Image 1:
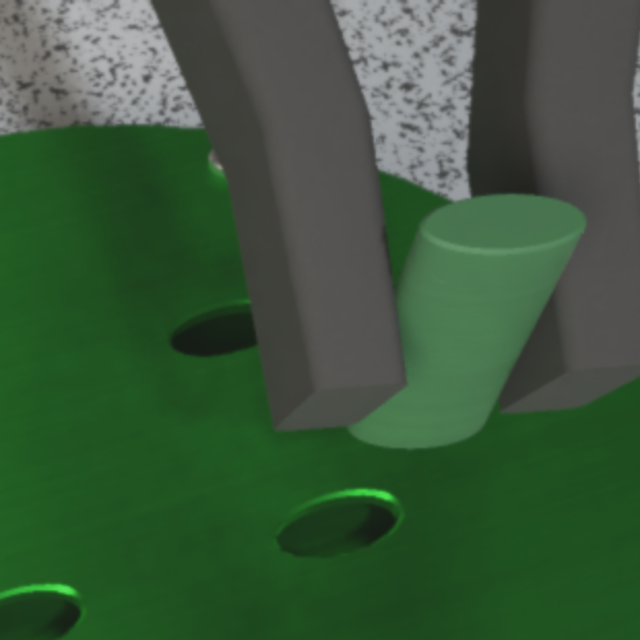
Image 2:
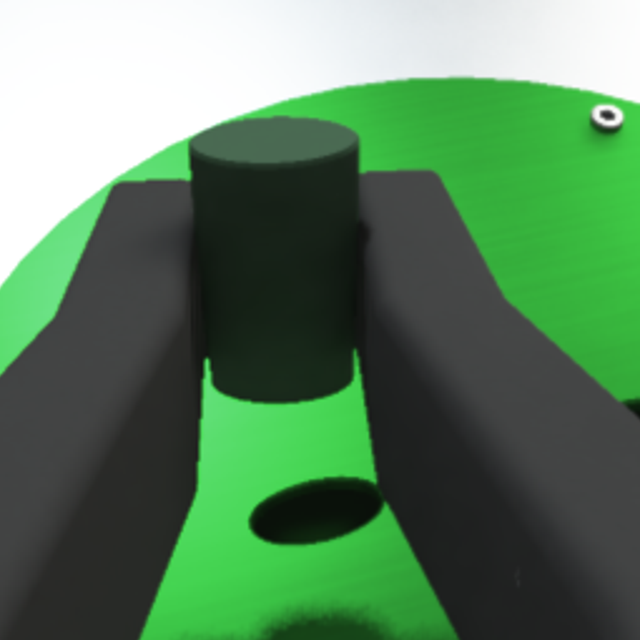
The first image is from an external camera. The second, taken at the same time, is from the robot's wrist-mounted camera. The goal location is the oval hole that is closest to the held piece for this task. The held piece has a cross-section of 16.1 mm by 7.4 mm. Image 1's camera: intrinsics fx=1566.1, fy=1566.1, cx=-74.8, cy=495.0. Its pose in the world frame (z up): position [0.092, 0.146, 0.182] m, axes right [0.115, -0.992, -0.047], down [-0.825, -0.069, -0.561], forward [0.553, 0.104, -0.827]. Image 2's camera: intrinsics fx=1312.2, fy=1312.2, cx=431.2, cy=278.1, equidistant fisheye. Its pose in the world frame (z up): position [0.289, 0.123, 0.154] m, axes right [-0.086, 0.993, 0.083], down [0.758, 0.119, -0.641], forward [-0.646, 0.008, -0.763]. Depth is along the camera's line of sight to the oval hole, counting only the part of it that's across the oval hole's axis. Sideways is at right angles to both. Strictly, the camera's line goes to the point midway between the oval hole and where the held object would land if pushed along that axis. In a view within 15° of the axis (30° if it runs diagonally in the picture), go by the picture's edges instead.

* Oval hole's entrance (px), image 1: (338, 523)
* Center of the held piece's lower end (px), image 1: (414, 422)
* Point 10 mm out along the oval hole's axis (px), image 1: (352, 479)
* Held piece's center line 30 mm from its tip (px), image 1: (489, 255)
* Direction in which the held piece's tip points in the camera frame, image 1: [0.02, 0.51, 0.86]
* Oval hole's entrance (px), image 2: (317, 510)
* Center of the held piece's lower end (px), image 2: (282, 380)
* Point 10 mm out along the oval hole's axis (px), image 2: (318, 469)
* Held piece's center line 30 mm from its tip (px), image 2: (274, 180)
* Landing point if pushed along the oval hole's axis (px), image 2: (284, 493)
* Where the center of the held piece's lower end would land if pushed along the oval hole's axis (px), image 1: (374, 538)
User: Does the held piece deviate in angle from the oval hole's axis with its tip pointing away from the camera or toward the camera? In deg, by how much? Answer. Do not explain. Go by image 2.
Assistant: Toward, 3.6 degrees
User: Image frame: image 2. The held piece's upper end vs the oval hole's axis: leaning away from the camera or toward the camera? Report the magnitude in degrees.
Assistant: Away, 3.6 degrees
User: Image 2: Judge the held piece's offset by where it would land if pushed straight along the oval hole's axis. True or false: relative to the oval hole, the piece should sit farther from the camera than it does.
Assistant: False
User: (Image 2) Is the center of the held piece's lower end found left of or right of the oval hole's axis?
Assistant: Left
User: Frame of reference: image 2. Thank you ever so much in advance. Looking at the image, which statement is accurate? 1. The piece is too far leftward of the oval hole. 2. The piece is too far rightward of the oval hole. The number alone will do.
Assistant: 1
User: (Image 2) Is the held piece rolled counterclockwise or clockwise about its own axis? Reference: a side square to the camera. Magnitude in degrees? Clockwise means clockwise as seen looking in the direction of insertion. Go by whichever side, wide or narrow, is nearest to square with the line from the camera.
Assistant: 0.0 degrees
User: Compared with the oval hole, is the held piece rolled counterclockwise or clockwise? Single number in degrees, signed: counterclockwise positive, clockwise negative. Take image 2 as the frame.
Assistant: -13.4
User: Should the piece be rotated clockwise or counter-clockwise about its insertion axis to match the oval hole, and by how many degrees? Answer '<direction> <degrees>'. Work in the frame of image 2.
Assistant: counter-clockwise 13.4
